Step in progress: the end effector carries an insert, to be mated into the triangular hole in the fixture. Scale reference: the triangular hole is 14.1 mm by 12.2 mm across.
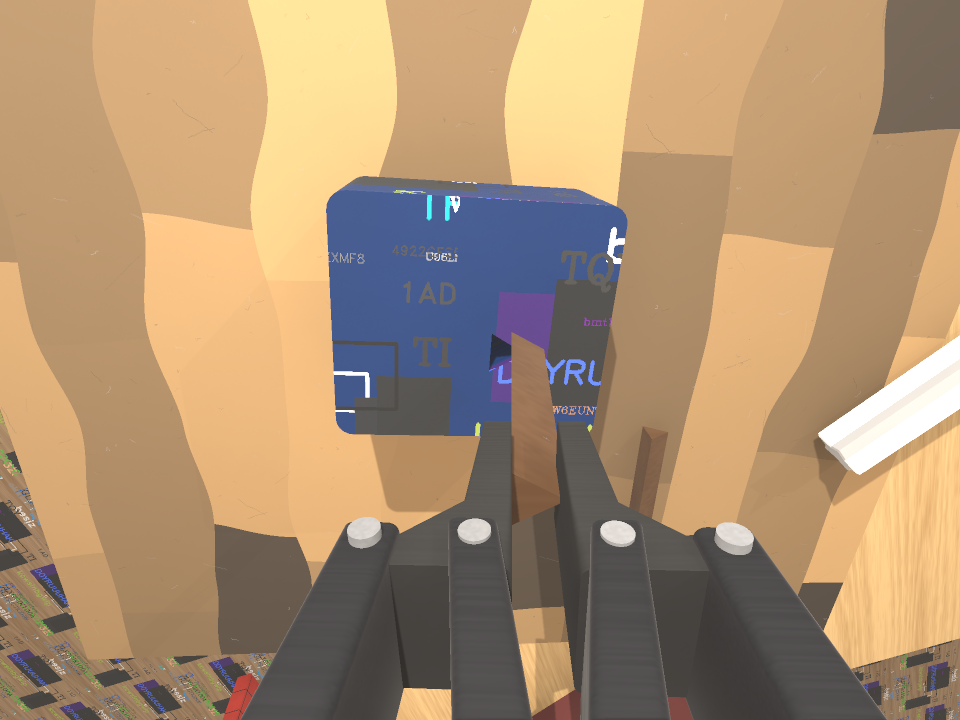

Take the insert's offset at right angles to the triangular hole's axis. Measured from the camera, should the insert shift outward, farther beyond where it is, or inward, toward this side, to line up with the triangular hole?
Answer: Outward
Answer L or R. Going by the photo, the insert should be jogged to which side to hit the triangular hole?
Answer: L
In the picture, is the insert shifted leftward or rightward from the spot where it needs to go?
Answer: It's shifted rightward.
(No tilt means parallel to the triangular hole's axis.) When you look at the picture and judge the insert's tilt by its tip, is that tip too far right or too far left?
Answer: The tip is too far right.
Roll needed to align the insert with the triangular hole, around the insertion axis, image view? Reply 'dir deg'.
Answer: cw 5
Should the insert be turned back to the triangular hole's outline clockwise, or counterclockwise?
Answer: clockwise
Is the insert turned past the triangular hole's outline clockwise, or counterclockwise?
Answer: counterclockwise
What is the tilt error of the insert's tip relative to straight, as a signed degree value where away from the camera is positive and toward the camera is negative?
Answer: +3°
